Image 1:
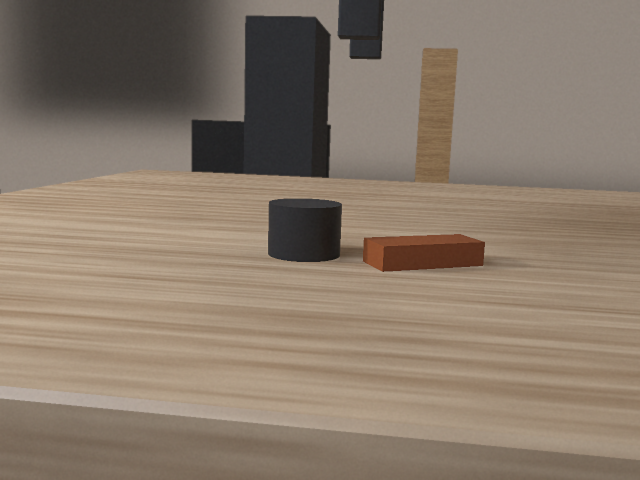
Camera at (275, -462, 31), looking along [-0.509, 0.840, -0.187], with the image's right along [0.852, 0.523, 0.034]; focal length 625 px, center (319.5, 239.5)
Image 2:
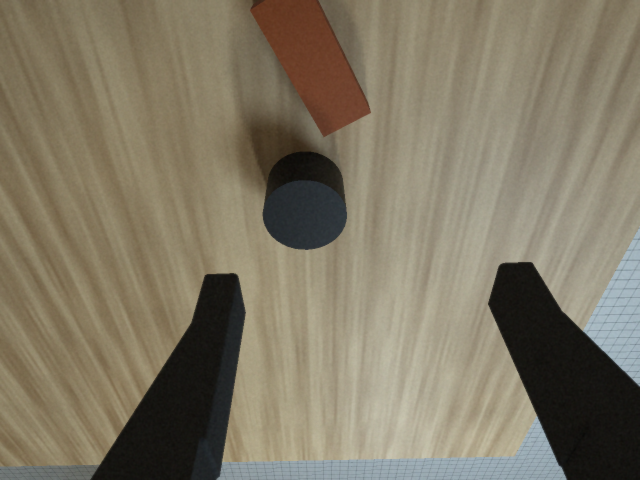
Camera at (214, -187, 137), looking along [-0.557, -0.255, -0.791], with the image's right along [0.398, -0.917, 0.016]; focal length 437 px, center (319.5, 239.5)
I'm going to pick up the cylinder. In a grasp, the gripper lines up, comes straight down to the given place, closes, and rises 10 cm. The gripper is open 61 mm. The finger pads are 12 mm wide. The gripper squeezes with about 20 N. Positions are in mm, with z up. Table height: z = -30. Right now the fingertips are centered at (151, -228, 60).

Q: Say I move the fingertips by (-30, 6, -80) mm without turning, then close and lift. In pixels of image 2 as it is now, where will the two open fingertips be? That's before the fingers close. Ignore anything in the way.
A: (231, 202) and (375, 196)

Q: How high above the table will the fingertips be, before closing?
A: 10 mm

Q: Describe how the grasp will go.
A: It's held firmly, and lifts cleanly.

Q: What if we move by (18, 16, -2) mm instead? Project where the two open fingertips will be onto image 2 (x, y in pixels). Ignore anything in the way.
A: (199, 210) and (482, 199)

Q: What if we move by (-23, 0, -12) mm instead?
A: (224, 317) and (430, 309)
